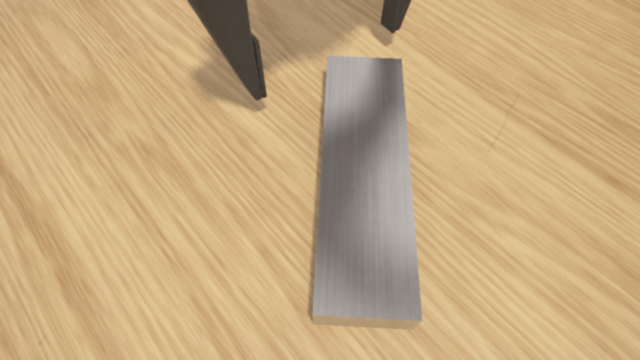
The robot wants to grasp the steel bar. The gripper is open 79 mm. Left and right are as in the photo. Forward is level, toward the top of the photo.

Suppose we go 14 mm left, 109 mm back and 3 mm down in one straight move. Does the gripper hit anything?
Yes
